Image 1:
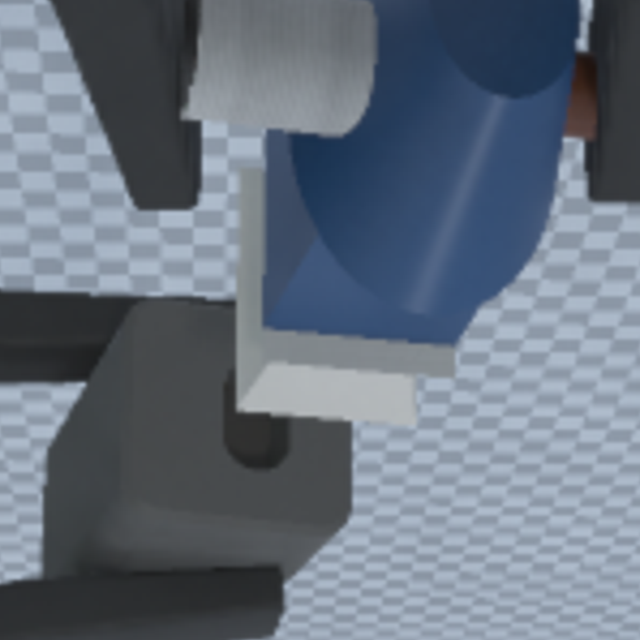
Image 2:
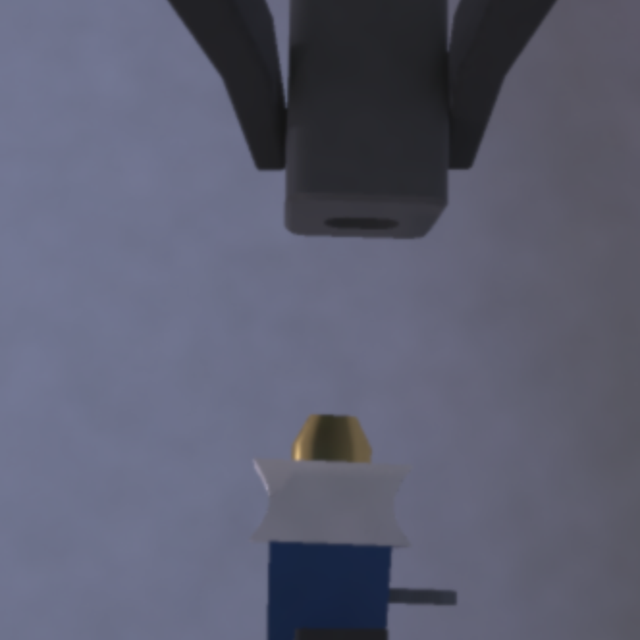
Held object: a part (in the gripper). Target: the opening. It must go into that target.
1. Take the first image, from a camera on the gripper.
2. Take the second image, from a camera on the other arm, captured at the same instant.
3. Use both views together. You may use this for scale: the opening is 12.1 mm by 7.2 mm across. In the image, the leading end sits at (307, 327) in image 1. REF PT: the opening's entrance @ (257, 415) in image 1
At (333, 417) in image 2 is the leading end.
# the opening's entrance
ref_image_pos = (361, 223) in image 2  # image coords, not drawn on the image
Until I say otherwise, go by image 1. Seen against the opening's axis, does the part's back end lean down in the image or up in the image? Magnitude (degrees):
down, 2 degrees
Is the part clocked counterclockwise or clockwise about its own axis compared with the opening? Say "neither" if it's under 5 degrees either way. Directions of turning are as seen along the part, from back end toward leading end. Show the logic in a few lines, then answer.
Across its leading end, its midline runs from (284, 325) to (331, 329)
Matched to the opening, that would run from (284, 325) to (331, 329)
So it's rolled about 0°
Answer: neither
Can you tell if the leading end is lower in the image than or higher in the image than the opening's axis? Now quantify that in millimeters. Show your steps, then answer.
Leading end at (307, 327), opening at (257, 415)
Gap along the axis ≈ 30.7 mm
Pushed straight in, it lands at (212, 449)
Its miss has a component of 40.2 px down in the image
Scale that way ≈ 9.19 px/mm
Offset = 40.2 / 9.19 = 4.4 mm
Answer: lower, 4.4 mm
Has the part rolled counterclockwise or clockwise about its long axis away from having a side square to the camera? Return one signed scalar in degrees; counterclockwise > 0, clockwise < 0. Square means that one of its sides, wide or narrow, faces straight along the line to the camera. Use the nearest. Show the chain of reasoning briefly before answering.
Across its leading end, its midline runs from (284, 325) to (331, 329)
Square to the camera, that would run from (287, 315) to (328, 340)
So it's rolled about 28° counterclockwise
Answer: +28
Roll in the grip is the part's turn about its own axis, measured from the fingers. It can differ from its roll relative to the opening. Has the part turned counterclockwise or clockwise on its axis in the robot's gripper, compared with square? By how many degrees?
0 degrees
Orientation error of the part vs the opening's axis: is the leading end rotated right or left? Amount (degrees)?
right, 5 degrees
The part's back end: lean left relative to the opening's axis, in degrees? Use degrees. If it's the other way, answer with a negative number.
+5
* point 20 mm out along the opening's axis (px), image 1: (319, 337)
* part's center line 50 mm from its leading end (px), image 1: (475, 47)
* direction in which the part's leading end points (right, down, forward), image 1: [-0.25, 0.29, 0.92]
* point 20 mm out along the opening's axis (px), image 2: (360, 349)
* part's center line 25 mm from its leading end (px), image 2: (325, 592)
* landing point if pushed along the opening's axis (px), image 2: (336, 215)
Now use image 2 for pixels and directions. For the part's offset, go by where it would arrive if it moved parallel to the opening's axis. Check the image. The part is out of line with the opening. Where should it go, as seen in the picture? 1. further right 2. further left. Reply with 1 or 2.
1
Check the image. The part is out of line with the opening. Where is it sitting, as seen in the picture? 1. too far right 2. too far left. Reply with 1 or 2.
2
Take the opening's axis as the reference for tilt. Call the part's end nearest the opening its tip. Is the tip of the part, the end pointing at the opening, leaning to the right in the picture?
Yes
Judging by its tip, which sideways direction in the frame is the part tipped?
Right
